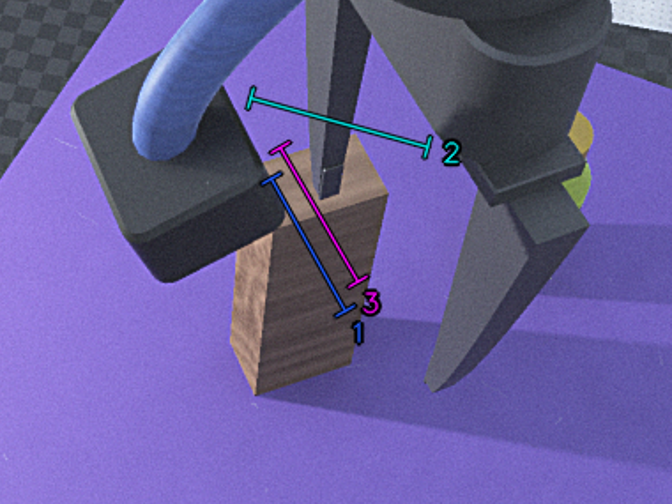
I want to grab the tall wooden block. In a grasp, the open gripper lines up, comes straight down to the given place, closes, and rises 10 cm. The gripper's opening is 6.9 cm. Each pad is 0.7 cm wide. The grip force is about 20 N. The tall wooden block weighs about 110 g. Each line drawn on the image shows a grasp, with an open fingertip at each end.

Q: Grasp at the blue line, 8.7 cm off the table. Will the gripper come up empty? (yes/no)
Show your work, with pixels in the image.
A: Open fingertips: [271, 178] and [345, 310]
Way in: clear.
The fingers overlap it by 4.2 cm from their tips.
Width at the pads: 2.9 cm
Once gripped, the pads press on it head-on.
Weight: about 110 g
Center of mass: [301, 275], 0.1 cm horizontally from the middle of where it's gripped
The pads can hold that.
Answer: no
